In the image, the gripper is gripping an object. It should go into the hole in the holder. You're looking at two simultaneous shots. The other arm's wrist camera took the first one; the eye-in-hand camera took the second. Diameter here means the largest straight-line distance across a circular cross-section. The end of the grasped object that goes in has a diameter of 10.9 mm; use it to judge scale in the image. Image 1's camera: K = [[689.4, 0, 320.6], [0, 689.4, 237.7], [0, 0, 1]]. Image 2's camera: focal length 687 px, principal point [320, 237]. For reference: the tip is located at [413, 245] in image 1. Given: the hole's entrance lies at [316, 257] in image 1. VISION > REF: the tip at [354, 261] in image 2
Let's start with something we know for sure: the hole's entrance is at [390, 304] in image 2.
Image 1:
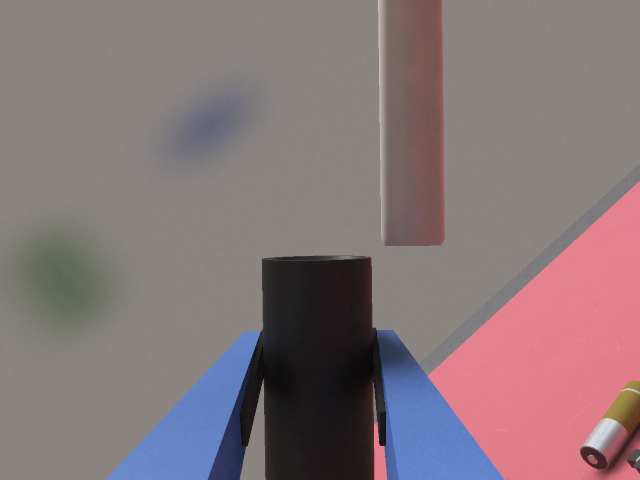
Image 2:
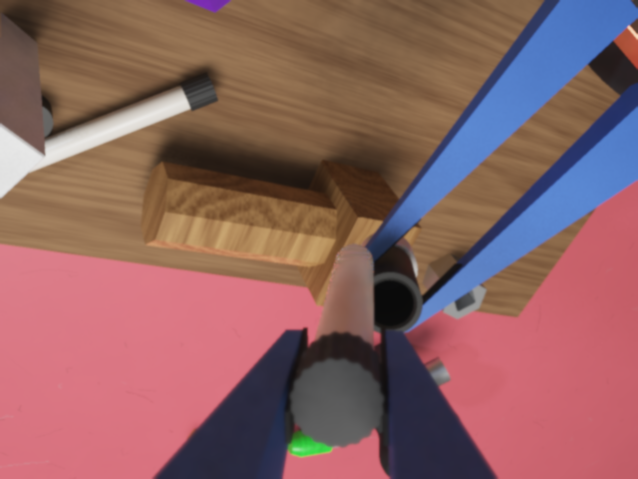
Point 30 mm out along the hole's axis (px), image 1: [314, 84]
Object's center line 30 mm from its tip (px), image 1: [410, 69]
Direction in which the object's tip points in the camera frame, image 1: [0.01, 1.00, 0.02]
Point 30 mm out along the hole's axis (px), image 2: [393, 335]
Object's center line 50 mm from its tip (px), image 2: [348, 308]
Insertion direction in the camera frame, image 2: [0.07, -0.17, 0.98]
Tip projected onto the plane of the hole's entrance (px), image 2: [354, 260]
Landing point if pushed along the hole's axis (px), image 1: [413, 256]
